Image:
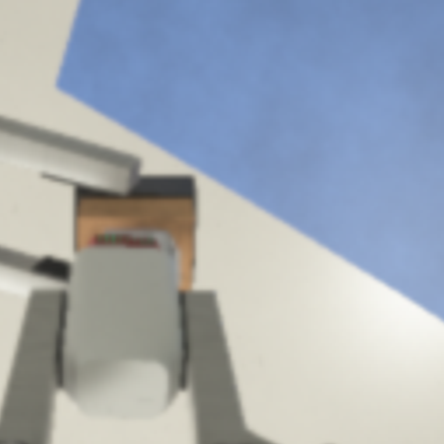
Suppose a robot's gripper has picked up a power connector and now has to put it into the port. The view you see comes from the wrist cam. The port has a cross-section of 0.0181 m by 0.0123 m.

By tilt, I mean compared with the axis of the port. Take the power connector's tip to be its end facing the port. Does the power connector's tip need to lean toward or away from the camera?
It needs to lean away from the camera.
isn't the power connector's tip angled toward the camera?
yes
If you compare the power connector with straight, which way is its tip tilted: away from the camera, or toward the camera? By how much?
Toward the camera, 5 degrees
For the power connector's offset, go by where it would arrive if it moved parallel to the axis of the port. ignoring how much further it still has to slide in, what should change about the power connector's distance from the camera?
make it farther
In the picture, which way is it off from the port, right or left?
left
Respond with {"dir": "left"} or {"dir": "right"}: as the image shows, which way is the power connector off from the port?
{"dir": "left"}
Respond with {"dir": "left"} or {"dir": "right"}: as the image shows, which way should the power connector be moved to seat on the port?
{"dir": "right"}
